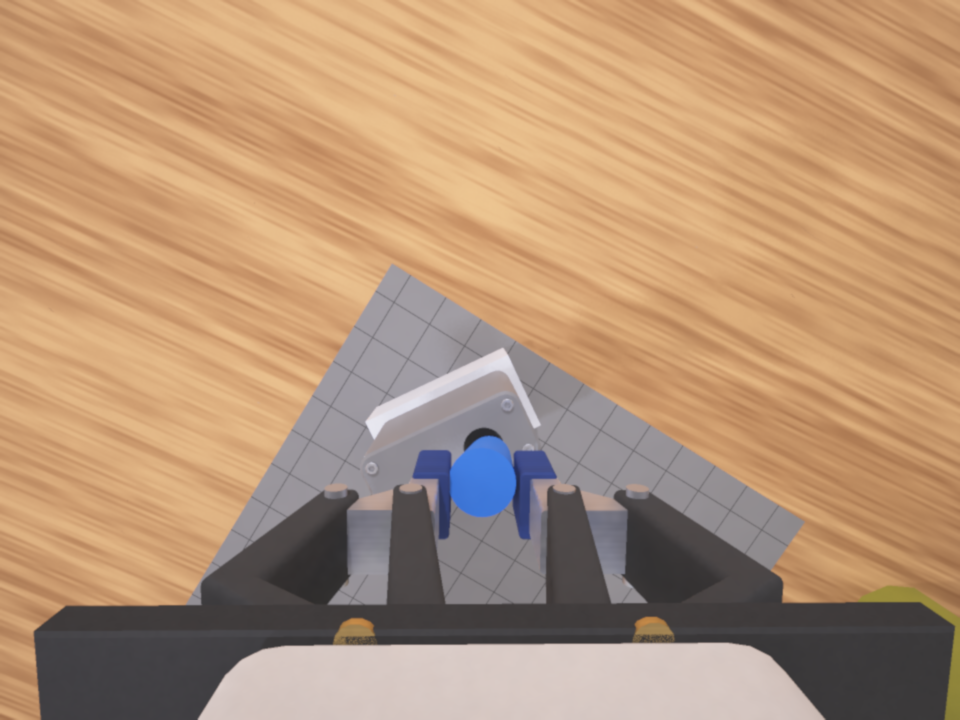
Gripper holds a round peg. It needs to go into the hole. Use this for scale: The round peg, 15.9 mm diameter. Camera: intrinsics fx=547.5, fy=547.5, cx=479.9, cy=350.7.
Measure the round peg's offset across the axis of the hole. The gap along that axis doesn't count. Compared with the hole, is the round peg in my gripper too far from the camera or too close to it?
It's too close to the camera.
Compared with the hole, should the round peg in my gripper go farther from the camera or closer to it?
It should go farther from the camera.
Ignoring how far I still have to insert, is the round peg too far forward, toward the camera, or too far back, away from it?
It's too far forward.
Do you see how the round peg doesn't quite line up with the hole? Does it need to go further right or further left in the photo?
It needs to go further left.
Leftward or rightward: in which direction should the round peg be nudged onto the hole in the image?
Leftward
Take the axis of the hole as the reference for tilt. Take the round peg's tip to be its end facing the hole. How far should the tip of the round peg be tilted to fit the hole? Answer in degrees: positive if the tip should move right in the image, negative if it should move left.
-2°
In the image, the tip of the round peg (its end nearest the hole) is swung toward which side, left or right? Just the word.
right
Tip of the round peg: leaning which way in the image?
Right
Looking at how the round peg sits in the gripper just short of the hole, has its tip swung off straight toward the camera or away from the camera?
Its tip has swung 13° away from the camera.
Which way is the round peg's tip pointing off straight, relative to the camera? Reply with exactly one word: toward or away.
away
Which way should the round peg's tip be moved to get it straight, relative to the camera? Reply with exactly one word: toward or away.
toward
